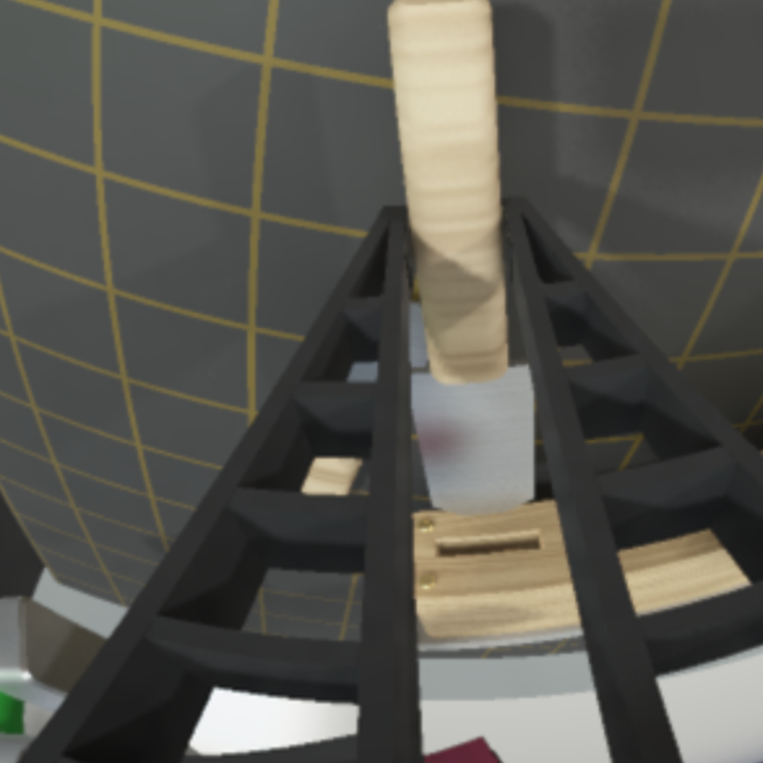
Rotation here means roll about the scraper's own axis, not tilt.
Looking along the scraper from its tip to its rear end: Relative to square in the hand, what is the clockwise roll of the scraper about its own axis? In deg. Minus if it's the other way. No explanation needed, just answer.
0
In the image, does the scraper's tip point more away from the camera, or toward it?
Away
